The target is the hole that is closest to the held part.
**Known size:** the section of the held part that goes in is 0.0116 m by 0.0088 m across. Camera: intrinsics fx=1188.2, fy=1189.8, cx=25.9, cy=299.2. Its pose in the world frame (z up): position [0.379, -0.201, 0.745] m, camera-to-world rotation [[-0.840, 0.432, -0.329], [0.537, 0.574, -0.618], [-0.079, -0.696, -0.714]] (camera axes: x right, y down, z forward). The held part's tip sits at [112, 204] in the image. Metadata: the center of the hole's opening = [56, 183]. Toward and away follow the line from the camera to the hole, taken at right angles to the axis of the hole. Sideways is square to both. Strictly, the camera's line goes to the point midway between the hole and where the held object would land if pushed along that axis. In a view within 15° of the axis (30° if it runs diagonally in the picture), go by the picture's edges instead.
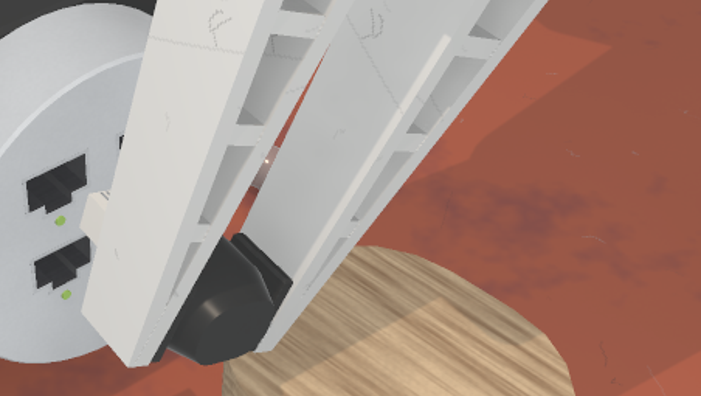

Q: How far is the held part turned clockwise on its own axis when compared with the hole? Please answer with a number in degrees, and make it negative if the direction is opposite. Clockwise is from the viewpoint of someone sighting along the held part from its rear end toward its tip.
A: 17
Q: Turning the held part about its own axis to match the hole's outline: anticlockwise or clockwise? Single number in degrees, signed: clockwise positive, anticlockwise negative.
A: -17
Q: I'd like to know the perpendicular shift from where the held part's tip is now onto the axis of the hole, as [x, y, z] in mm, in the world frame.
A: [1.7, 0.0, -4.1]
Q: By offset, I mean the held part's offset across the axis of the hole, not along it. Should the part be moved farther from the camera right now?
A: Yes
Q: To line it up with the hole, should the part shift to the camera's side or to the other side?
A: the other side
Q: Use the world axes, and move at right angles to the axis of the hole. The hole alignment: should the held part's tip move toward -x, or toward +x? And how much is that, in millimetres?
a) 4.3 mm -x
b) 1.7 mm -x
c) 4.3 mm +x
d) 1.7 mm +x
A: d
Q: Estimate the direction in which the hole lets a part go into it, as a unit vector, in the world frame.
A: [0.00, -1.00, 0.00]
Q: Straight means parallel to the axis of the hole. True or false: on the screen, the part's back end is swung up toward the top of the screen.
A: False
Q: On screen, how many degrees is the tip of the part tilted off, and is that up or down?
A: 3°, up
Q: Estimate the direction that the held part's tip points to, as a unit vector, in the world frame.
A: [-0.05, -1.00, 0.03]
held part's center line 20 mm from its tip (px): [182, 278]
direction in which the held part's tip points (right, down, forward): [-0.50, -0.62, 0.61]
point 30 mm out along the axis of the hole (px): [162, 281]
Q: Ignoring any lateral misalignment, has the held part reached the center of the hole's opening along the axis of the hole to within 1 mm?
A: no
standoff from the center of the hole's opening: 14.3 mm
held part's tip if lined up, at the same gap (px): [104, 227]
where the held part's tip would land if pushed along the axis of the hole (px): [63, 160]
